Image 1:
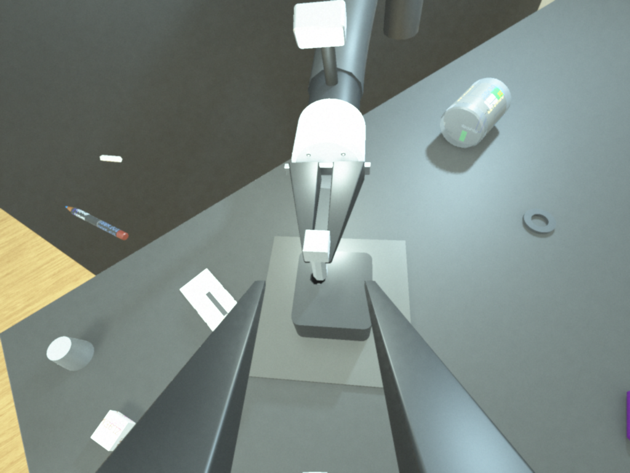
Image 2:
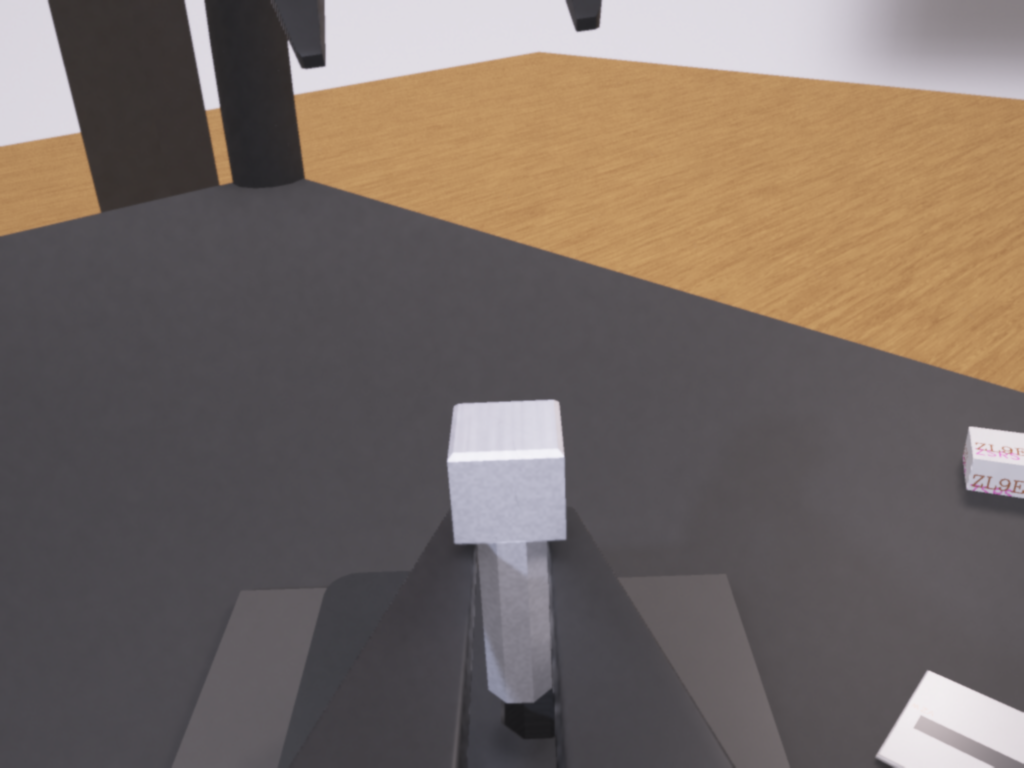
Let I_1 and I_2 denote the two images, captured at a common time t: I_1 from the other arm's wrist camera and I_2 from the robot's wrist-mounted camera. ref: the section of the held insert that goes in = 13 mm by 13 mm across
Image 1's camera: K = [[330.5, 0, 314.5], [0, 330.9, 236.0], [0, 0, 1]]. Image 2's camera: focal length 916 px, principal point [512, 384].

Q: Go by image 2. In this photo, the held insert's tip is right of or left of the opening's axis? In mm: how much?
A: left, 3.2 mm
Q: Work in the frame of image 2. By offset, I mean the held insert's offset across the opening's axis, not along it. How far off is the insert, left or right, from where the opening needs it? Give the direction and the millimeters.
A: 3.2 mm left
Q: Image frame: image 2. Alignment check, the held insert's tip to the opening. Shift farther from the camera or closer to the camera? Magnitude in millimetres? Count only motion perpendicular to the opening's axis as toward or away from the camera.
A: closer, 0.3 mm
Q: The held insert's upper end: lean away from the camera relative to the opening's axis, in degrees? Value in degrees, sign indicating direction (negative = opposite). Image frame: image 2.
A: +0.5
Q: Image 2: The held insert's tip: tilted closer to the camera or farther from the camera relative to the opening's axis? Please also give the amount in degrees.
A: closer, 0.5°
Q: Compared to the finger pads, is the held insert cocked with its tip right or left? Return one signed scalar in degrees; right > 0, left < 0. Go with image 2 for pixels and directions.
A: +2.7
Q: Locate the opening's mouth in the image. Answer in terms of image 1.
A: [317, 277]
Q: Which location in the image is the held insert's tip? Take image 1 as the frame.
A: [320, 274]
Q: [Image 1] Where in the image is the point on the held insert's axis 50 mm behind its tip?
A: [317, 247]
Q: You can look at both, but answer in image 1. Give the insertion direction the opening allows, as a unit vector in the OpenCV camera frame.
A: [0.08, 0.55, 0.83]
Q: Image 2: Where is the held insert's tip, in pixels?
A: [520, 681]
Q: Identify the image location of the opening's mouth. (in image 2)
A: [536, 710]
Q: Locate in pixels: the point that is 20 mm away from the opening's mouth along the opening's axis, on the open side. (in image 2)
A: [534, 638]
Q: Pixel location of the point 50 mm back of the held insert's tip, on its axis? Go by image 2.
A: [508, 477]
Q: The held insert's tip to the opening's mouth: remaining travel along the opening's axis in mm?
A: 8.1 mm
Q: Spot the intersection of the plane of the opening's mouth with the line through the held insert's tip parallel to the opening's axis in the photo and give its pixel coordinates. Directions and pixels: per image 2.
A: [521, 709]
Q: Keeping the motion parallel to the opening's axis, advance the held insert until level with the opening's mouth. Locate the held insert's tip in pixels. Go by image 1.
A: [321, 277]
